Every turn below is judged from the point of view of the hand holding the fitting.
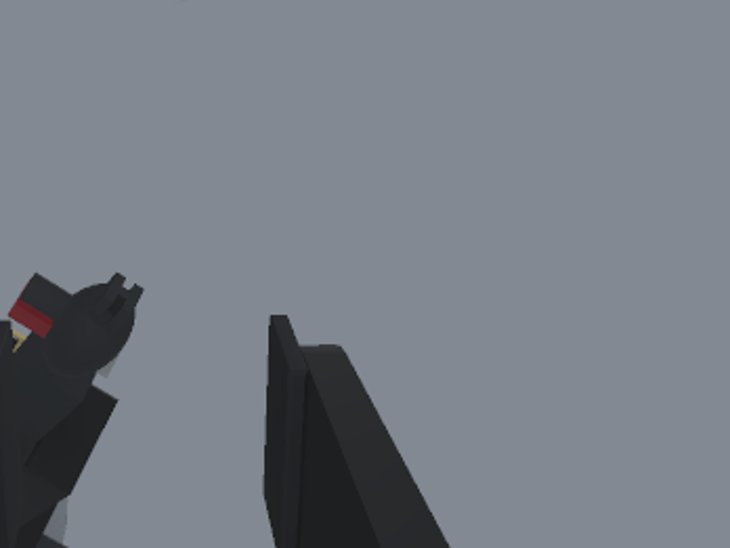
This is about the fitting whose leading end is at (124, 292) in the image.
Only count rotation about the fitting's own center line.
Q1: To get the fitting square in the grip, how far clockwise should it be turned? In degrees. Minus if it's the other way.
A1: 0.0
